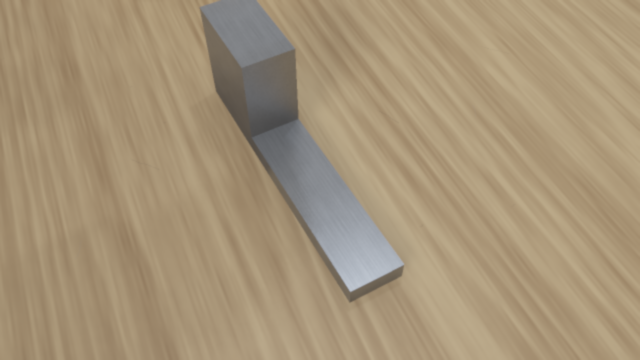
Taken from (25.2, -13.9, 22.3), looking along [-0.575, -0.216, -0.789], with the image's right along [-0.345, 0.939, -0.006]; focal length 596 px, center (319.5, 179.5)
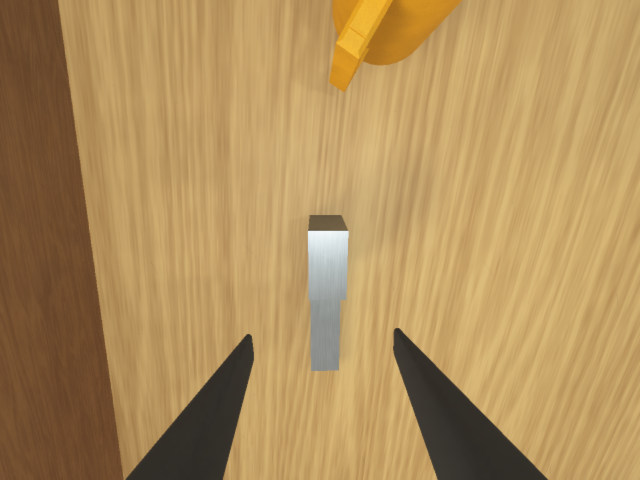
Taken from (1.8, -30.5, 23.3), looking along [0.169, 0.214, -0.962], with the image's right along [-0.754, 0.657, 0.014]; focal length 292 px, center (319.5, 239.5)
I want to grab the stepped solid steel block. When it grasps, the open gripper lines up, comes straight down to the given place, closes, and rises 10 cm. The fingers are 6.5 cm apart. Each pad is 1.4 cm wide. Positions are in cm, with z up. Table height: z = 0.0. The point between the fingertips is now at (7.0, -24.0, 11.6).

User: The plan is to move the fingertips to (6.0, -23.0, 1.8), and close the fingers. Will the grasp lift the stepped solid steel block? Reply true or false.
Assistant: true

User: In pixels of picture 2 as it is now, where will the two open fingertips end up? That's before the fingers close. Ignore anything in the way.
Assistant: (297, 269) and (379, 266)

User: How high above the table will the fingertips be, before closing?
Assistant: 1.8 cm
